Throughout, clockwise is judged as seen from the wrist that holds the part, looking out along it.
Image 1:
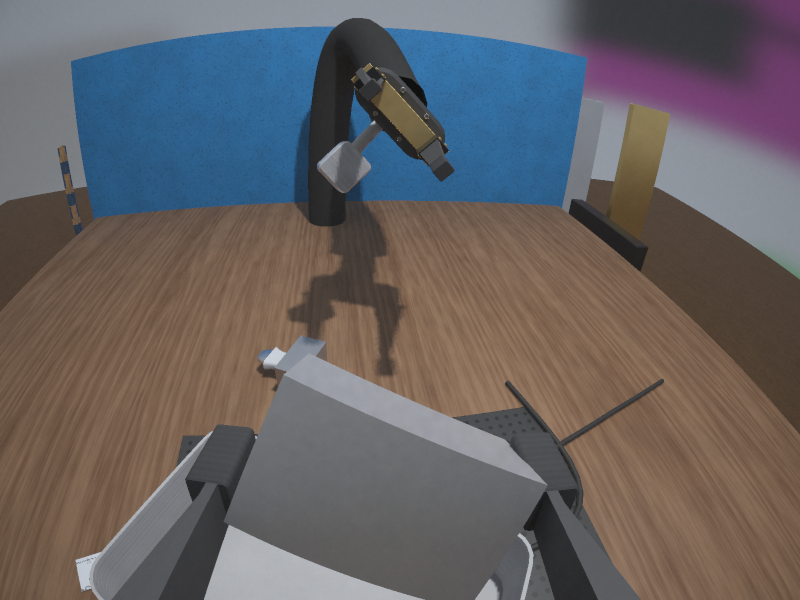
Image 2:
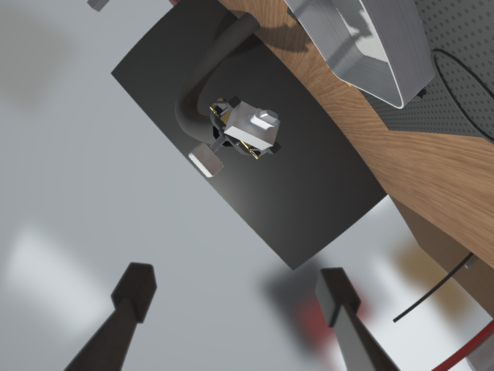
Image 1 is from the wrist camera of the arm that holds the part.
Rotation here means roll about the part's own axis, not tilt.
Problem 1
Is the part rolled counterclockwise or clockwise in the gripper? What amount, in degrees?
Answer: 23.7° clockwise
